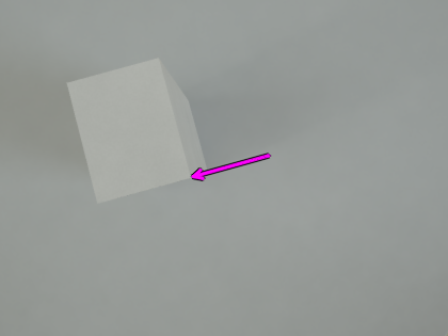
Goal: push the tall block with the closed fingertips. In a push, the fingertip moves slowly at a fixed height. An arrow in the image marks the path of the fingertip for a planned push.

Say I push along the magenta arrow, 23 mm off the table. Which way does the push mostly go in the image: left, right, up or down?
left

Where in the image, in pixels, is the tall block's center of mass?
[154, 138]

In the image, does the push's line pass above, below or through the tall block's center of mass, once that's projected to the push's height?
Below it

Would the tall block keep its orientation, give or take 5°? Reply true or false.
false
